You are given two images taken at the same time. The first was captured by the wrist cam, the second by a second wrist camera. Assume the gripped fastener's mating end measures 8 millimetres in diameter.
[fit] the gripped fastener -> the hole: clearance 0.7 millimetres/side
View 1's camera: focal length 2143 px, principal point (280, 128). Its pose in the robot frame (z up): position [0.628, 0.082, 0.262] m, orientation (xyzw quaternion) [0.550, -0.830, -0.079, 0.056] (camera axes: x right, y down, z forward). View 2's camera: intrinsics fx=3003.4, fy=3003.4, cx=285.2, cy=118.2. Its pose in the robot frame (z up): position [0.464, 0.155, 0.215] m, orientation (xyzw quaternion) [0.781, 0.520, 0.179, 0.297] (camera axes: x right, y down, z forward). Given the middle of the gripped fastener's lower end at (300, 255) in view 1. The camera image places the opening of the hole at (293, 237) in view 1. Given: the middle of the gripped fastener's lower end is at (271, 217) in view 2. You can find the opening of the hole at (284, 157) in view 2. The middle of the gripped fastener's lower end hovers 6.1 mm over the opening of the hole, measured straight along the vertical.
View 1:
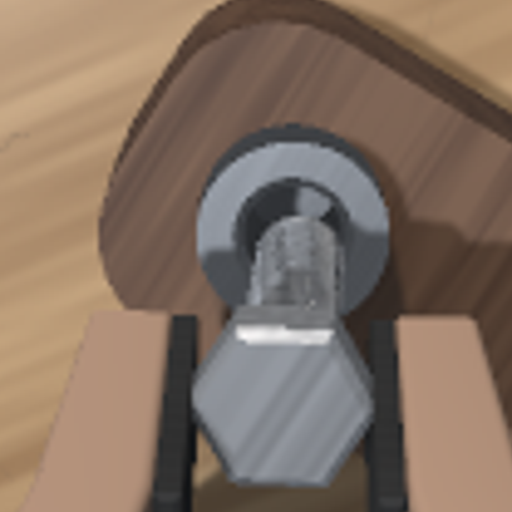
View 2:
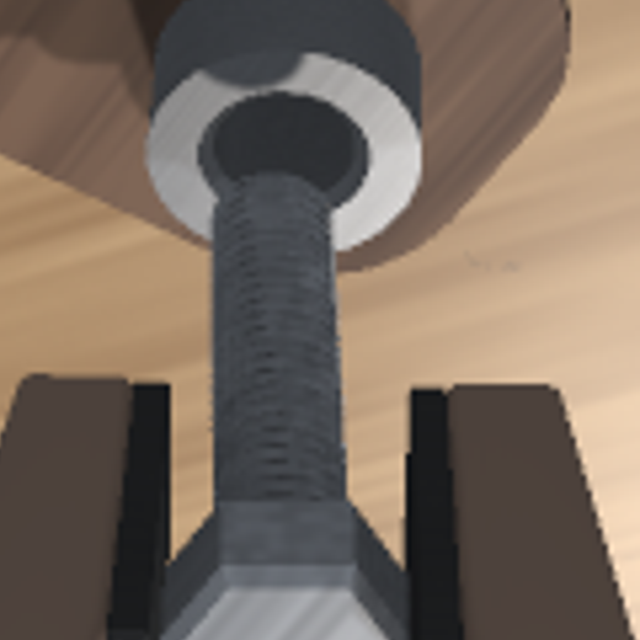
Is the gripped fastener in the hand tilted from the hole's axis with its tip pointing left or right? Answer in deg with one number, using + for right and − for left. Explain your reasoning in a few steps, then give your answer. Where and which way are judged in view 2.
Tip at (271, 217)
30 mm back along its center line: (282, 555)
If it were straight, that would be at (253, 576)
The difference has a component of 27.6 px right
At about 17.77 px/mm, that's 27.6 / 17.77 = 1.6 mm
Its back end leans asin(1.6 / 30) = 3° that way, so its tip points left
Final answer: -3
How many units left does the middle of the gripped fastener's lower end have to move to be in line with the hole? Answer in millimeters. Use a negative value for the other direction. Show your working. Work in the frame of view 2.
Tip at (271, 217), hole at (284, 157)
Gap along the axis ≈ 6.1 mm
Pushed straight in, it lands at (274, 154)
Its miss has a component of 9.5 px left
Scale that way ≈ 15.25 px/mm
Offset = 9.5 / 15.25 = 0.6 mm
Final answer: -0.6
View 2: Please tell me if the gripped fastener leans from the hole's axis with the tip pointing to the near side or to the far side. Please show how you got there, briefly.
If it were straight, the gripped fastener would be seen about 42° from end-on
It's seen about 39° from end-on
Its back end leans 42 - 39 = 3° to the near side, so its tip points to the far side
Final answer: far side
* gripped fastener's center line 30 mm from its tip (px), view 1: (285, 374)
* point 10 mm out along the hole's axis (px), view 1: (294, 264)
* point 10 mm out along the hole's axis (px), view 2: (279, 262)
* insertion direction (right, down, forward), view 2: [0.03, -0.65, 0.76]
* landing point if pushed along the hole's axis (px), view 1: (299, 239)
